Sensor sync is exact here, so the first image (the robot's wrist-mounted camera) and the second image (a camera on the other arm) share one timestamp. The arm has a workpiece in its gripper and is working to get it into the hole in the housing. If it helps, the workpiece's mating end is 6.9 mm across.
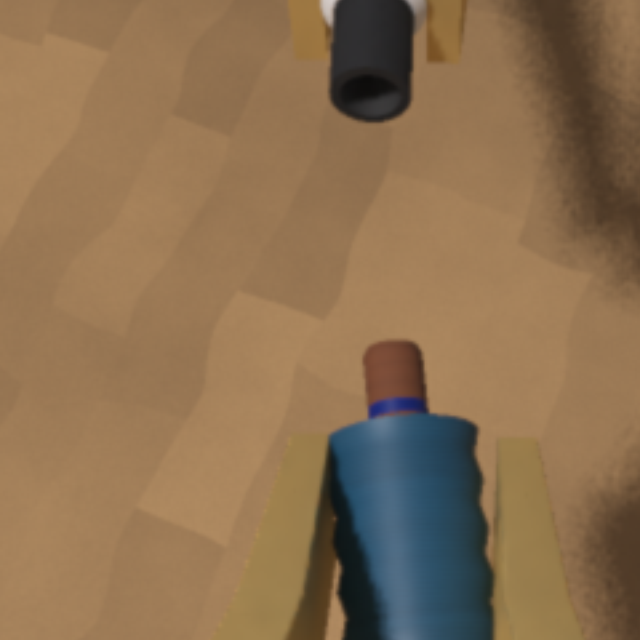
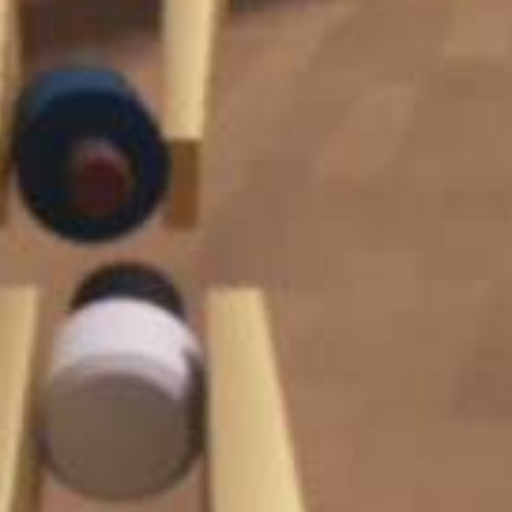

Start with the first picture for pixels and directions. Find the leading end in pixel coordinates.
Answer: (392, 349)

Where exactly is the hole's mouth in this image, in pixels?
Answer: (370, 95)

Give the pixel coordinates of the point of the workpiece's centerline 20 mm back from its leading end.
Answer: (409, 518)

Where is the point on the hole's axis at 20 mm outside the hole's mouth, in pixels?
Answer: (363, 238)

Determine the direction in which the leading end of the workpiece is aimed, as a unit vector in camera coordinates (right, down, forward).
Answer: [-0.10, -0.98, 0.16]

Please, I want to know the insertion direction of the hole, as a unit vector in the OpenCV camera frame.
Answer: [0.02, -0.96, 0.28]

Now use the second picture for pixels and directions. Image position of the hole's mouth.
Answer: (127, 315)

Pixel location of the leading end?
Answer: (100, 187)

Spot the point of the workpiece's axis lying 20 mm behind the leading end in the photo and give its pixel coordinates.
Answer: (86, 152)

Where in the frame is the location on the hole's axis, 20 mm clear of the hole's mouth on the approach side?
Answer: (132, 237)

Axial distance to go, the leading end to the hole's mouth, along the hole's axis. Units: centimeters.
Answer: 3.46 cm

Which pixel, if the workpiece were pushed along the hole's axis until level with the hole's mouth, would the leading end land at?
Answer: (83, 311)

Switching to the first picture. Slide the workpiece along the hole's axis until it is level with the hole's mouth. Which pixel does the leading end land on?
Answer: (401, 94)

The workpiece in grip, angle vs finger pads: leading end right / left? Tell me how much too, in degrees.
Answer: Left, 7°

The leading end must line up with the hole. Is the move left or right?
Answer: Left

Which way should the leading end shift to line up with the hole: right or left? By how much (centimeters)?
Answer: Left, 0.38 cm

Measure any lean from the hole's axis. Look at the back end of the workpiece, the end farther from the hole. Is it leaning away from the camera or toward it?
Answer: Away

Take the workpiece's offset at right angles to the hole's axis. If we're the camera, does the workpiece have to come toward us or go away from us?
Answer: away from us

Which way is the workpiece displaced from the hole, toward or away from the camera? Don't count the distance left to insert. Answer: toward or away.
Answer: toward
